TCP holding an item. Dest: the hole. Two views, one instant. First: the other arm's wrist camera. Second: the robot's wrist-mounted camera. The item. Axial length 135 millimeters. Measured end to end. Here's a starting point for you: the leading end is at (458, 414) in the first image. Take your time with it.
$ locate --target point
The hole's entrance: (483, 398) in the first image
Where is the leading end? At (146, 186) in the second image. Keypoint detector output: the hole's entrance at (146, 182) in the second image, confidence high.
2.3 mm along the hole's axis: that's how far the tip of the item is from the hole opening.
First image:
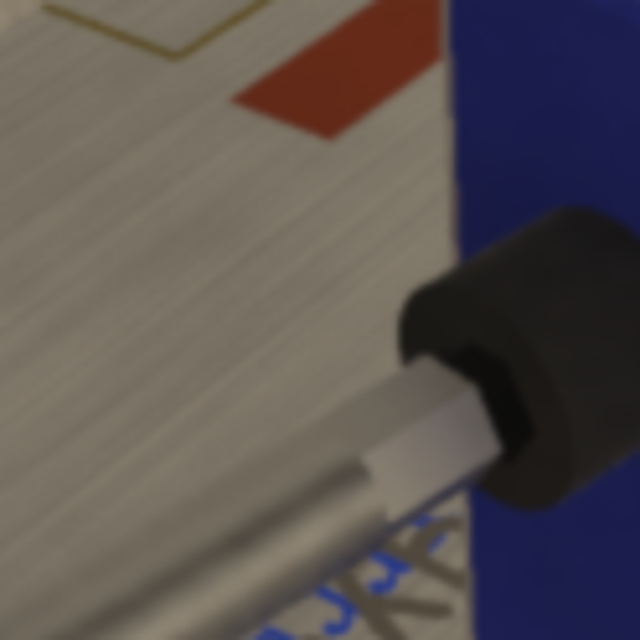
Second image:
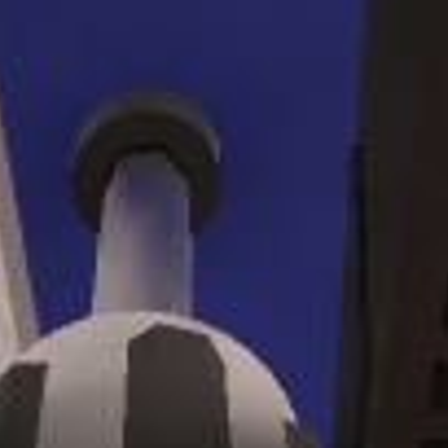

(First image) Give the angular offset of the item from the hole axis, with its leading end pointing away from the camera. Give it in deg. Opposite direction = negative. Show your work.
Leading end at (458, 414)
20 mm back along its center line: (212, 568)
If it were straight, that would be at (211, 567)
The difference has a component of 0.3 px further from the camera
At about 6.82 px/mm, that's 0.3 / 6.82 = 0.0 mm
Its rear end leans asin(0.0 / 20) = 0° that way
Answer: 0
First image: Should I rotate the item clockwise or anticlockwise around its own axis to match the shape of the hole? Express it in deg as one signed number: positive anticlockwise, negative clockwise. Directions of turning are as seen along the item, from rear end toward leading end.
0
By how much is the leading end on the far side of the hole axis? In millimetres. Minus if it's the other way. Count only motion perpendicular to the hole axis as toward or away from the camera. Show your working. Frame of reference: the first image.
The first image: leading end at (458, 414), hole at (483, 398)
The second image: leading end at (146, 186), hole at (146, 182)
Let g be the gap along the axis, d the offset away from the first image's camera, and s the offset downward in the first image
s ≈ 0.0 mm
In the first image it looks 1.9 mm out along the axis: 0.86 g + 0.52 d = 1.9
In the second image it looks 0.4 mm out along the axis: 0.24 g + 0.83 d + 0.5 s = 0.4
Solving: g = 2.3 mm, d = -0.2 mm
Answer: -0.2
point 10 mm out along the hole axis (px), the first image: (366, 471)
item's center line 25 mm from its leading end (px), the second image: (144, 245)
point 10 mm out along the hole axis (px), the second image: (145, 203)
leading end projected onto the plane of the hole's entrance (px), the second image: (146, 181)
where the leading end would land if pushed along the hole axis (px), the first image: (484, 398)
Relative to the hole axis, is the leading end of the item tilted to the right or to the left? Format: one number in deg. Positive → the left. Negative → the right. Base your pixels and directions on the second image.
0
